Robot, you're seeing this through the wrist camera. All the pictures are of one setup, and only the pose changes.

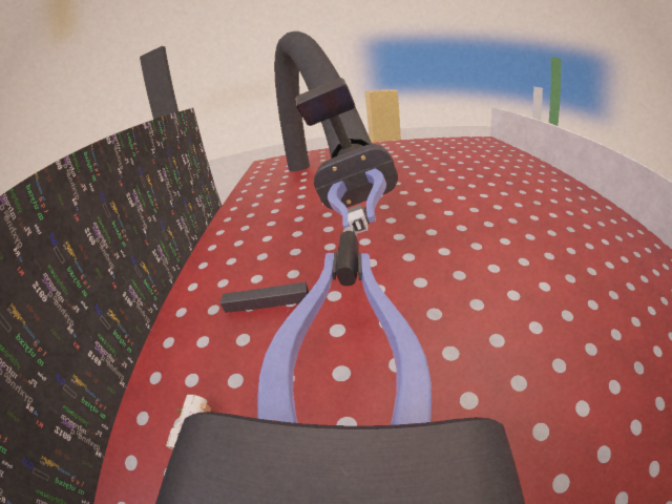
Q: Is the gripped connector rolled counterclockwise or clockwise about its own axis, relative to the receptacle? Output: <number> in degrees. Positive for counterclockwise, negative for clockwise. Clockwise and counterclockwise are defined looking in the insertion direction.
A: -2
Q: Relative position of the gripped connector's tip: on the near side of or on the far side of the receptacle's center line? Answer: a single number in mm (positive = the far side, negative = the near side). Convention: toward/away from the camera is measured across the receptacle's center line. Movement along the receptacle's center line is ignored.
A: +3.9
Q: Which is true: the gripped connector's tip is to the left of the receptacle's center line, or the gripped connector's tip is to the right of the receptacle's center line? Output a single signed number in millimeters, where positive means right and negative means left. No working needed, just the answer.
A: -6.0
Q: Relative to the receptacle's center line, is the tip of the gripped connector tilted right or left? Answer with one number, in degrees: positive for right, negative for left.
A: +2
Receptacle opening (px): (358, 225)
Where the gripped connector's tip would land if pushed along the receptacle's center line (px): (349, 231)

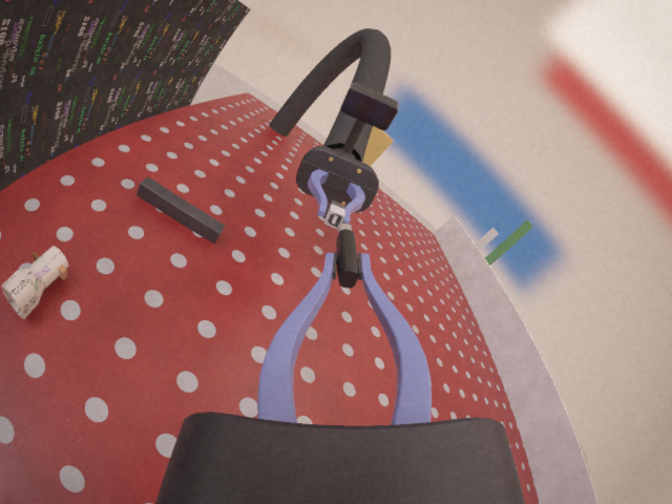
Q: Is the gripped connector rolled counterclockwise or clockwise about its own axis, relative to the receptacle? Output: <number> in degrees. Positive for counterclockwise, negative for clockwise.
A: +8
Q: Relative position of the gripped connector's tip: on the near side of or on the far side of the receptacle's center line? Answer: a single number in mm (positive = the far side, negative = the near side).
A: +4.5
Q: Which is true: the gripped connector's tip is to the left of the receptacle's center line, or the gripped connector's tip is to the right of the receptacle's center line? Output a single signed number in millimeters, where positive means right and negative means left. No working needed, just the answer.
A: +7.1
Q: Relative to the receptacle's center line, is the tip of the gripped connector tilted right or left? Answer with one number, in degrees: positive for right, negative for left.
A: -3
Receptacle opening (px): (334, 220)
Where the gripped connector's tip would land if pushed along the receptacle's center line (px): (344, 226)

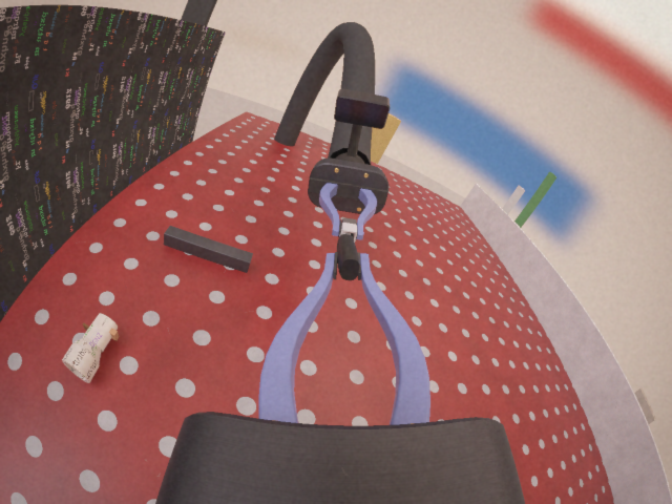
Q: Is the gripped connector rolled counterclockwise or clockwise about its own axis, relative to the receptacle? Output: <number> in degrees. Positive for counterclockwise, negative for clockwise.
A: -2
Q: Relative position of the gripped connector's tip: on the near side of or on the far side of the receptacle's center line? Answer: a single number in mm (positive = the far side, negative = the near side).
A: -3.2
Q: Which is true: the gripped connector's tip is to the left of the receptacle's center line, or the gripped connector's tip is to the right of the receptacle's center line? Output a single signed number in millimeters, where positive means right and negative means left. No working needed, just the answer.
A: -3.2
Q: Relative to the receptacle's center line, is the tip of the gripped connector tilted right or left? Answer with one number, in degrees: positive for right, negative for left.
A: -4
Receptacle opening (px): (348, 237)
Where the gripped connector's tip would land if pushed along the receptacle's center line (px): (344, 233)

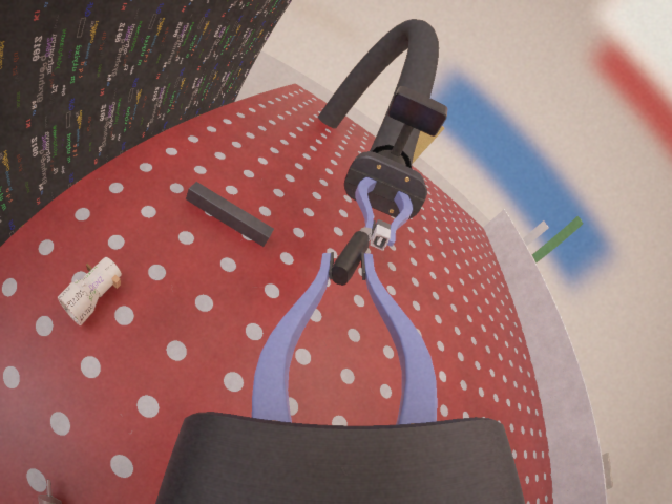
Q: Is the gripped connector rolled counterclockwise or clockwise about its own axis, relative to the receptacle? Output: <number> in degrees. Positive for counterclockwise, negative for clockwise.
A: +20
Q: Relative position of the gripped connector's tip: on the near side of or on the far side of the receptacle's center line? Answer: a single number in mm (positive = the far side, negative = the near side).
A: -6.6
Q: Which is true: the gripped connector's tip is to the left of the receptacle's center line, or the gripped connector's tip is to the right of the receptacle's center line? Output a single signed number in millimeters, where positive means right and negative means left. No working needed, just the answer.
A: -10.4
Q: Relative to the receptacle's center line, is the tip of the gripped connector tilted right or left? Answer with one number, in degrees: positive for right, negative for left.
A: +10
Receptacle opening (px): (379, 241)
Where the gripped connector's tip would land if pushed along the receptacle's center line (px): (366, 231)

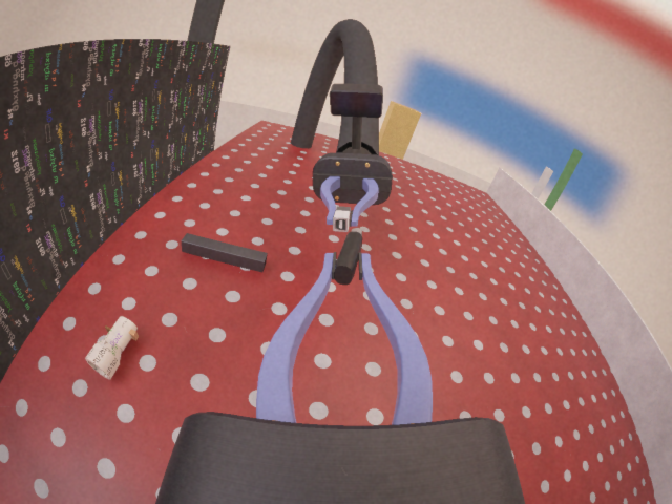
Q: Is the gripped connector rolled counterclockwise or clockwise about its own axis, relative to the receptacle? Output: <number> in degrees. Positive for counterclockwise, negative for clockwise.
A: +1
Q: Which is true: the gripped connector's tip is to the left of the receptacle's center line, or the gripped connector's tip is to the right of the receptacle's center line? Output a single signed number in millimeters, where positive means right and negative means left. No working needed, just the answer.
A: +12.8
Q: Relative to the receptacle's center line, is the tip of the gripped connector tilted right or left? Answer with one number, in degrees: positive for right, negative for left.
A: +5
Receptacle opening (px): (340, 224)
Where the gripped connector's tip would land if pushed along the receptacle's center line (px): (357, 226)

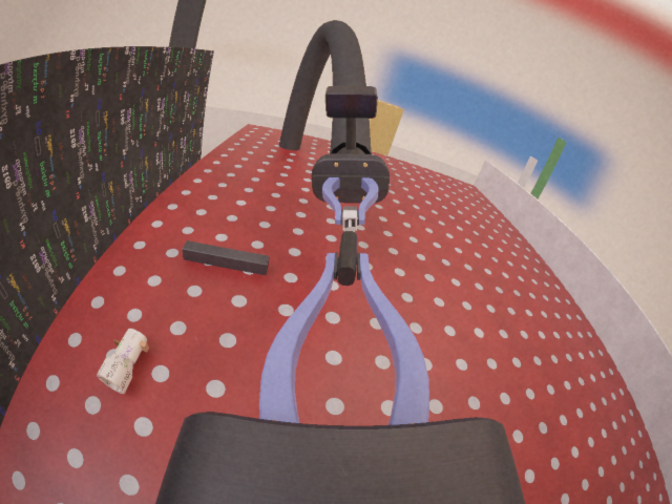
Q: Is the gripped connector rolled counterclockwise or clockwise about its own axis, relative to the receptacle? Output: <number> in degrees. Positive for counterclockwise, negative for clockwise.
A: 0
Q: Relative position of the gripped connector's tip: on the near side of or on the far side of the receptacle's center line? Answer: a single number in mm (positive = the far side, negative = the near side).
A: -3.1
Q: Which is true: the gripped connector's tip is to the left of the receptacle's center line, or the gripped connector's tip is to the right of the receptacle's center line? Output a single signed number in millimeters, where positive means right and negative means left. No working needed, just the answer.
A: +0.2
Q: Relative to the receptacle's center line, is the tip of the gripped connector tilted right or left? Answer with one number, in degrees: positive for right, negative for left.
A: +2
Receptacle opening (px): (349, 223)
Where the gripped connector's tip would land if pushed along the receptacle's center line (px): (350, 220)

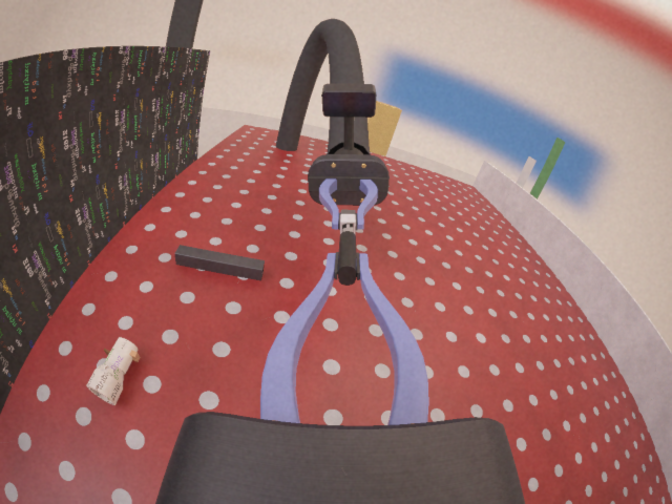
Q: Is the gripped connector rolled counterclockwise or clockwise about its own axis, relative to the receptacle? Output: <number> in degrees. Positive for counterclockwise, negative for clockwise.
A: 0
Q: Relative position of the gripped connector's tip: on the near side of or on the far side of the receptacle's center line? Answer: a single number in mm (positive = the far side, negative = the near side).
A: 0.0
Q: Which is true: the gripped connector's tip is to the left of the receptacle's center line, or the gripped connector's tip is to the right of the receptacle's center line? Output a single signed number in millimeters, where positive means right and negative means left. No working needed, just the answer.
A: 0.0
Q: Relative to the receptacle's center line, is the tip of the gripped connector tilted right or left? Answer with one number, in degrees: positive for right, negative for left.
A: 0
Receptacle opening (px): (347, 228)
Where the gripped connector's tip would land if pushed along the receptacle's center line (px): (347, 228)

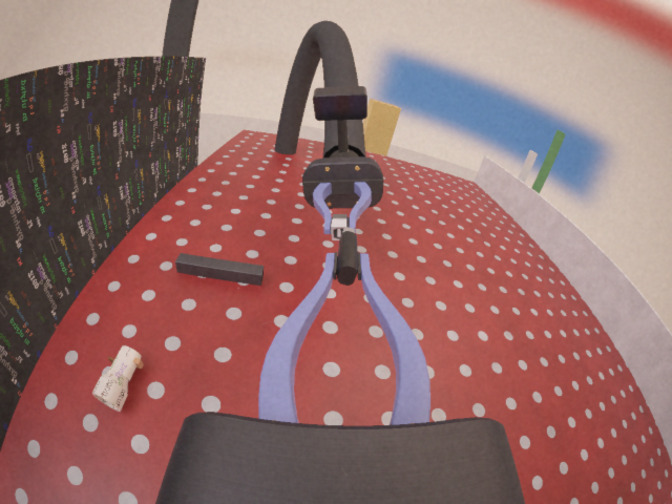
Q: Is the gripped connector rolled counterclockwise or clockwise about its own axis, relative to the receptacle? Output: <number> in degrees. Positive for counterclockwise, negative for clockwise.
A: -18
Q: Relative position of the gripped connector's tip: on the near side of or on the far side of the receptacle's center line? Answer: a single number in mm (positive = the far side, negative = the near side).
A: -4.0
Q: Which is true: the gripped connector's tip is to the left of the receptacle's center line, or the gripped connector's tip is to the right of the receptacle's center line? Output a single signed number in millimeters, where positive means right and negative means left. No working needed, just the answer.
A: +6.4
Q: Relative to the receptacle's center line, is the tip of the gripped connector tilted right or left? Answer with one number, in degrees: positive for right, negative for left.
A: 0
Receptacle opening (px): (339, 233)
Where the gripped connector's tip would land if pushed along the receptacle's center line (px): (347, 228)
